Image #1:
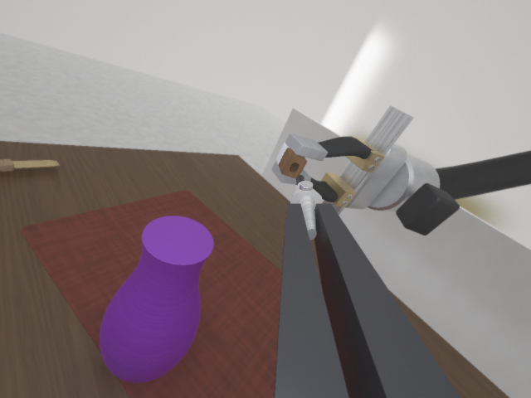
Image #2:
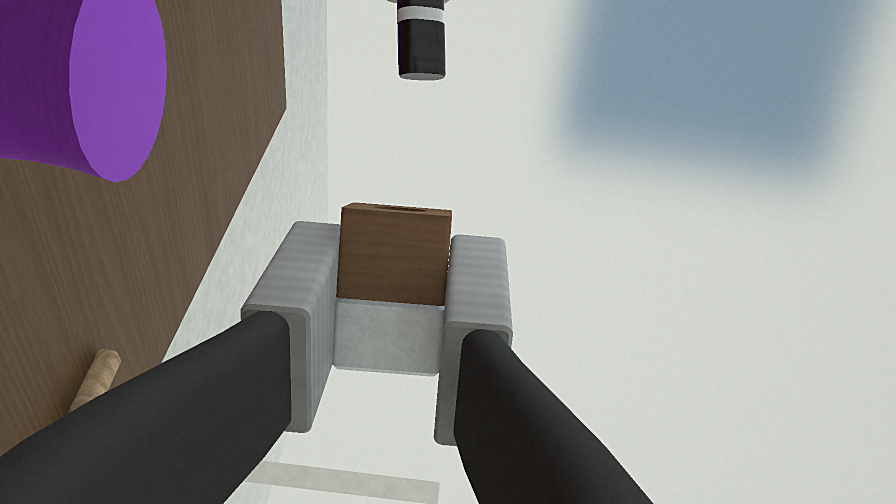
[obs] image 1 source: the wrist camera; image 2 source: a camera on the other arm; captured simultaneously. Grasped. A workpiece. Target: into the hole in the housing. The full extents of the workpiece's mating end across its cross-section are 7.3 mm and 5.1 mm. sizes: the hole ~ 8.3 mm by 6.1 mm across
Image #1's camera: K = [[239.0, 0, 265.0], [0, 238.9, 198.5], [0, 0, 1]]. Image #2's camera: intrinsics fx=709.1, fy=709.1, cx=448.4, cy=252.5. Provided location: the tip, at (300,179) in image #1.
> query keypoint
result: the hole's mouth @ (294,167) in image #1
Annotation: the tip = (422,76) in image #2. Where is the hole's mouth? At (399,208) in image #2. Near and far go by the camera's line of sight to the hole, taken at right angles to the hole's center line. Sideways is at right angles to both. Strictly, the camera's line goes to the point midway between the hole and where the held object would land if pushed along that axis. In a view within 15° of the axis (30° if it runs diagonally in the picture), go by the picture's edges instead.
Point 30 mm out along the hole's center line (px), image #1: (304,190)
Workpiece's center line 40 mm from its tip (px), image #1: (308,223)
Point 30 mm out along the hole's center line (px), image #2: (414,6)
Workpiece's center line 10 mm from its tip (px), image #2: (420,10)
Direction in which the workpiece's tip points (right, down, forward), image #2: [0.02, 1.00, 0.03]
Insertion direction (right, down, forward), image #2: [-0.08, 0.99, 0.13]
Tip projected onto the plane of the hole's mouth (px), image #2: (412,209)
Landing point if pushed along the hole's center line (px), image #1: (293,164)
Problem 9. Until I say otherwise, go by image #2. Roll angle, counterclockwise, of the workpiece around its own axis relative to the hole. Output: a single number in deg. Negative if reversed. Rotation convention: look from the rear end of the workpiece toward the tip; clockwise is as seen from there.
+23
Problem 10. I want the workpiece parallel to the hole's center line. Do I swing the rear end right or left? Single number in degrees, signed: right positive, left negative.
+5
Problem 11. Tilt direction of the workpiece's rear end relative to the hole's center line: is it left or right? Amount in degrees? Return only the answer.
Left, 5°
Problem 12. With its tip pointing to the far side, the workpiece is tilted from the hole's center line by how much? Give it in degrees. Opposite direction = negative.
-6
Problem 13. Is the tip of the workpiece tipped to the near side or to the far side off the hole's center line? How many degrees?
Near side, 6°
